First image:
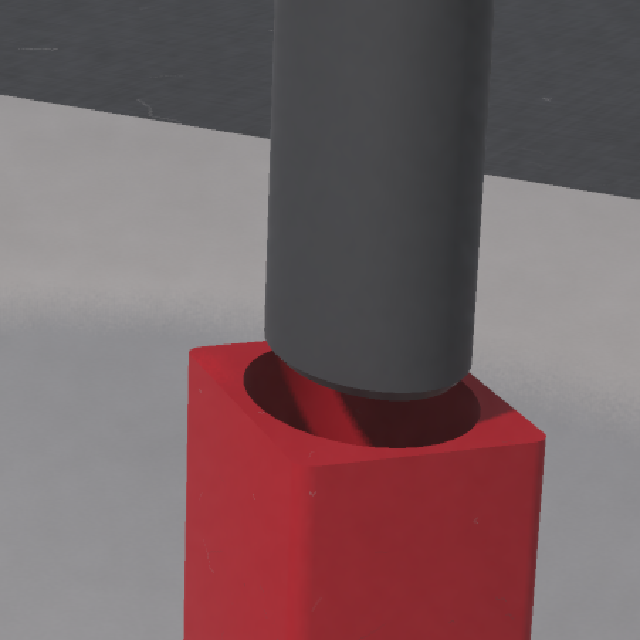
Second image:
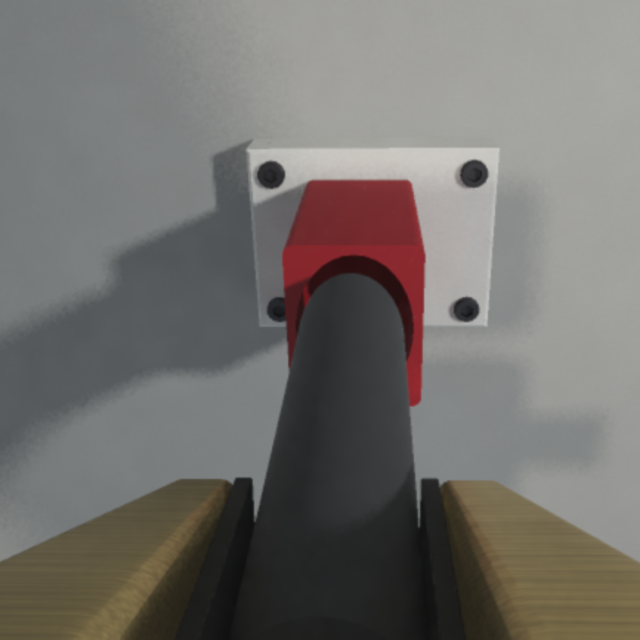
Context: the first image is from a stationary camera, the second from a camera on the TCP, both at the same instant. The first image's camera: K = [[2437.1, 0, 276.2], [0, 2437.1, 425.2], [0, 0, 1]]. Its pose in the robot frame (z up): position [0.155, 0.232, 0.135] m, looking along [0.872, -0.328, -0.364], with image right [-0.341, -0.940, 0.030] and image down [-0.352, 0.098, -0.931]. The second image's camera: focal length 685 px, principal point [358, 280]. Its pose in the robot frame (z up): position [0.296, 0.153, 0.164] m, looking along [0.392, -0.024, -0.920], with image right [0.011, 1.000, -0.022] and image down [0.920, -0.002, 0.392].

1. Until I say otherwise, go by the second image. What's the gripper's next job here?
It's lined up and straight, so guide it straight in.
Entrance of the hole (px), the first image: [360, 392]
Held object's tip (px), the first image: [366, 357]
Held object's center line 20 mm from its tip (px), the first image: [376, 146]
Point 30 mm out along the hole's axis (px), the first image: [374, 74]
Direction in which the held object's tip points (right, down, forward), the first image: [-0.03, 0.93, 0.36]
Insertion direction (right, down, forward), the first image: [-0.03, 0.93, 0.36]
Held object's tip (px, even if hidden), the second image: [351, 339]
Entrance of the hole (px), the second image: [354, 330]
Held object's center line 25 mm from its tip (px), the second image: [345, 423]
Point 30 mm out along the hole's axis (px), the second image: [348, 430]
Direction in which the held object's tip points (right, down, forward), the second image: [0.02, -0.39, 0.92]
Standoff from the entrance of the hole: 3.4 mm
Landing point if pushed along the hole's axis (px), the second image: [352, 329]
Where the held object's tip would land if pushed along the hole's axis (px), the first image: [364, 391]
